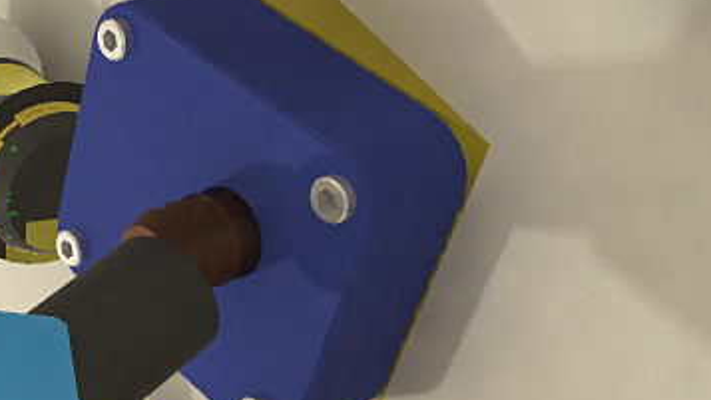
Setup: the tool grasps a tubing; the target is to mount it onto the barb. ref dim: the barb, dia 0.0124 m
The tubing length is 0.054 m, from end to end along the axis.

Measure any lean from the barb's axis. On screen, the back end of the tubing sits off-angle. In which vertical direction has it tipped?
Down

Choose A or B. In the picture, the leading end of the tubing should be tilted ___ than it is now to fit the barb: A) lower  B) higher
A

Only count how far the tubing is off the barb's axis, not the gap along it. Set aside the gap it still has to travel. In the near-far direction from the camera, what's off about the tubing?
It's too near the camera.

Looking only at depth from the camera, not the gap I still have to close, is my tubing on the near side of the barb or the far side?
It's on the near side.

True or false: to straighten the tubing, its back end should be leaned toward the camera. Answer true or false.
false

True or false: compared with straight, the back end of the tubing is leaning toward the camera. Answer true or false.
true
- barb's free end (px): (145, 263)
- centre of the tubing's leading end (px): (166, 292)
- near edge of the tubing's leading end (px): (207, 277)
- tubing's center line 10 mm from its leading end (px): (112, 334)
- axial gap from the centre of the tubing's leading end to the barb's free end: 1.9 mm
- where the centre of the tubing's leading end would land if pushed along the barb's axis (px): (177, 288)
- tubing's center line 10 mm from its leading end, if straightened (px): (102, 318)
